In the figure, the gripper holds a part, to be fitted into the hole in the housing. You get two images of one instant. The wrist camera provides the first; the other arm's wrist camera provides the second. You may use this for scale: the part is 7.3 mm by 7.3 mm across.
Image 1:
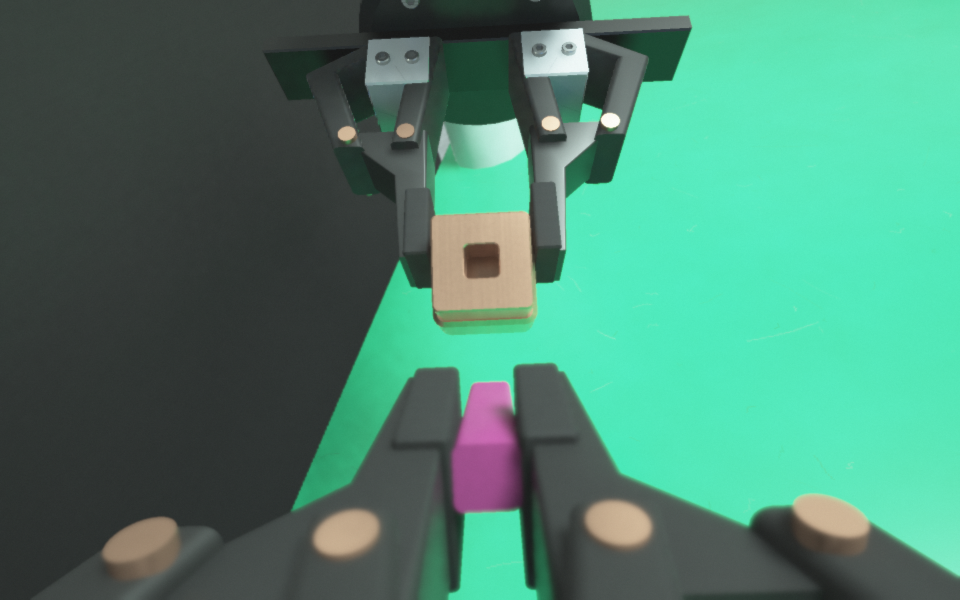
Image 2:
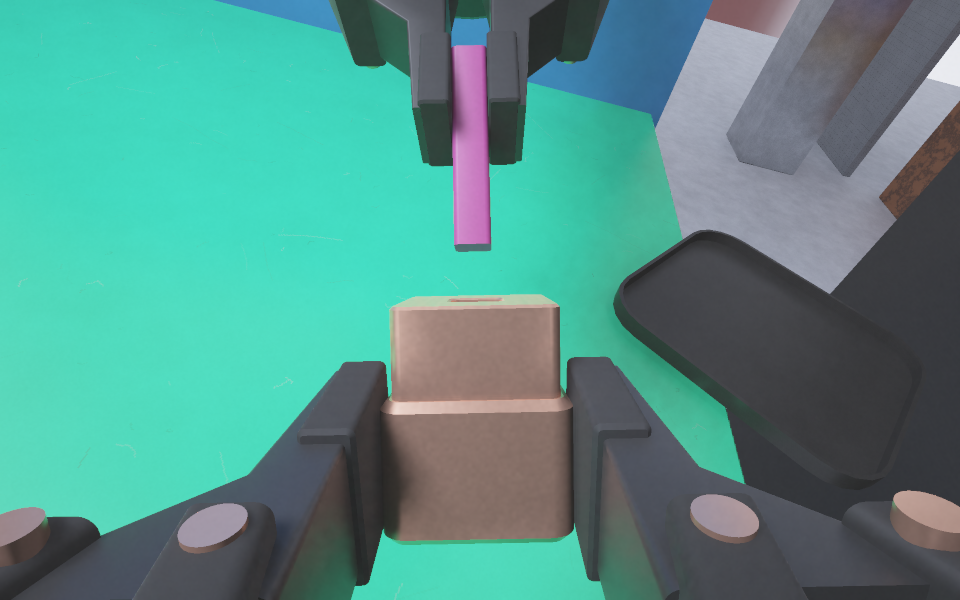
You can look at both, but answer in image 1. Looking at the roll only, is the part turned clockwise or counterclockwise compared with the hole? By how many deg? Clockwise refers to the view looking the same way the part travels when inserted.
0°
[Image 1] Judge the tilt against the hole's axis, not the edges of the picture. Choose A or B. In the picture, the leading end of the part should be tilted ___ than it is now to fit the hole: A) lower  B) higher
A
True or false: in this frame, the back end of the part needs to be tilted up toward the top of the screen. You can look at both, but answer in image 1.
True
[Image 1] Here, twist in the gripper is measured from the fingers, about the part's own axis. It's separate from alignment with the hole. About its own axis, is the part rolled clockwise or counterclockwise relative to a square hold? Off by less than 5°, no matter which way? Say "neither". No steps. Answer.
neither
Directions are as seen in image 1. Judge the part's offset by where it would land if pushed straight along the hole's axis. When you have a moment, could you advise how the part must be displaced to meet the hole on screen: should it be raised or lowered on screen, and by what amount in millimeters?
Raised, 29.2 mm
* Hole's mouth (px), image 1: [481, 260]
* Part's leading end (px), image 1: [490, 401]
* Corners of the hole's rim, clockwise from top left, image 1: [463, 244], [498, 242], [499, 277], [464, 278]
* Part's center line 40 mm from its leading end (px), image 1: [487, 474]
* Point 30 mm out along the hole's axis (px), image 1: [474, 211]
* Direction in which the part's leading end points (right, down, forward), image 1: [0.02, 0.01, 1.00]
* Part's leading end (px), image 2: [473, 247]
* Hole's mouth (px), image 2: [475, 299]
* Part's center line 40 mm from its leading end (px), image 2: [469, 61]
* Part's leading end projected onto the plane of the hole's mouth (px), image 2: [473, 289]
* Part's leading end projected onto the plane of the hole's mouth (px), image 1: [491, 400]
